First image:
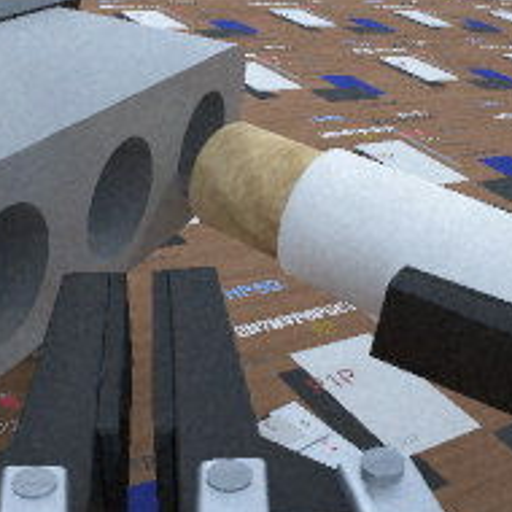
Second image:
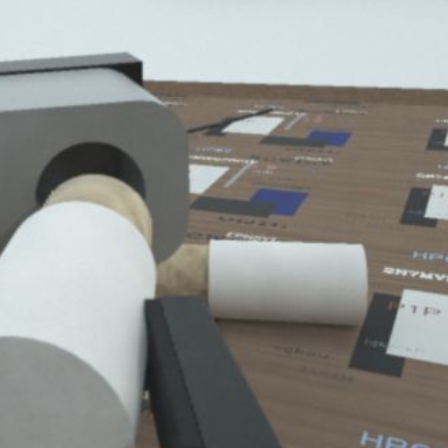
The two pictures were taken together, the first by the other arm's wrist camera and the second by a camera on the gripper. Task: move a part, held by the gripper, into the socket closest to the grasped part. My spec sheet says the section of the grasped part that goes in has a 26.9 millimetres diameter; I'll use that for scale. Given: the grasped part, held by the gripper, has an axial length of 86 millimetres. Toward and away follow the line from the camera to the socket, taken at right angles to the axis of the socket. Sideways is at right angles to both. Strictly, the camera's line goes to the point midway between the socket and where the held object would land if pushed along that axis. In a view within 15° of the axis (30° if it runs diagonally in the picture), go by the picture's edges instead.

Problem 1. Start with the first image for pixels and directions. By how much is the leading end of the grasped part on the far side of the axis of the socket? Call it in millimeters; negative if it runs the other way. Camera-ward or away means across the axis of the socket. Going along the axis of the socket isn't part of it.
2.2
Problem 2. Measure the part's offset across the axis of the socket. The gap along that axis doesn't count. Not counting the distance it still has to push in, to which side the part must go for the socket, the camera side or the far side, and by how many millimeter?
To the camera side, 2.2 mm.
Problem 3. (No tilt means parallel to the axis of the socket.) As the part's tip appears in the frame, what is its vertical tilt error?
Tip tilted up
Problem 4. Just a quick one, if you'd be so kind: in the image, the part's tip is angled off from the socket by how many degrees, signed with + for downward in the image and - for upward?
-6°
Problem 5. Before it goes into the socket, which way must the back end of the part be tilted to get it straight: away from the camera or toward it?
The back end must be tilted 16° away from the camera.
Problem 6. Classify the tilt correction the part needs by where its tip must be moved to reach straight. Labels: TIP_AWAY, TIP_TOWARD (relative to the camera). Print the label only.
TIP_TOWARD
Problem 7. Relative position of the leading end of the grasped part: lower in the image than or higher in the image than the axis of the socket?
Lower
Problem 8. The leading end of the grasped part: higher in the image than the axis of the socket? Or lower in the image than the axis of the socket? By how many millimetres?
5.3 mm lower
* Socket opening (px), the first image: [202, 144]
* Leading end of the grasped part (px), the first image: [223, 172]
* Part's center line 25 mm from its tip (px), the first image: [306, 208]
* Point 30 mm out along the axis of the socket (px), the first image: [317, 176]
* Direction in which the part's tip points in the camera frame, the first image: [-0.70, -0.30, 0.65]
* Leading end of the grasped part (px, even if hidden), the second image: [95, 227]
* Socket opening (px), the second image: [90, 196]
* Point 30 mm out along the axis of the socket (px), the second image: [114, 239]
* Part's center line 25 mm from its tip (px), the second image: [81, 267]
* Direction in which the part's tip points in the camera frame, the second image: [0.20, -0.28, 0.94]
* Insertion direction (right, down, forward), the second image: [-0.09, -0.28, 0.96]
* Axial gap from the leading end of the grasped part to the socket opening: 6.5 mm
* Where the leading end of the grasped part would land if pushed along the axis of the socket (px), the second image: [91, 218]
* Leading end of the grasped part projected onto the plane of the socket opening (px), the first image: [199, 166]
